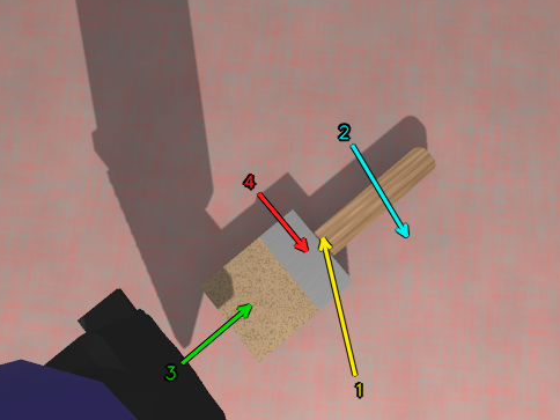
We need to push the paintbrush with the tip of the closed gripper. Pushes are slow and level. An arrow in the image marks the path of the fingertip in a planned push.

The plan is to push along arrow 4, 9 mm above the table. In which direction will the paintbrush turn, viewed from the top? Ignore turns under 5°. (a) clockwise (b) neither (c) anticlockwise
b
